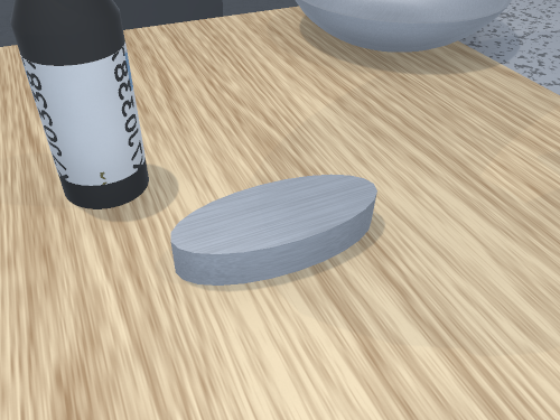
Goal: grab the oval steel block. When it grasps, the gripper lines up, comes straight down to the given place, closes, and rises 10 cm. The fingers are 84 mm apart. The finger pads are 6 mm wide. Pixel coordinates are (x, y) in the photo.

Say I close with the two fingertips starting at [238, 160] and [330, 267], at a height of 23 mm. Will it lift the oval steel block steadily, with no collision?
No
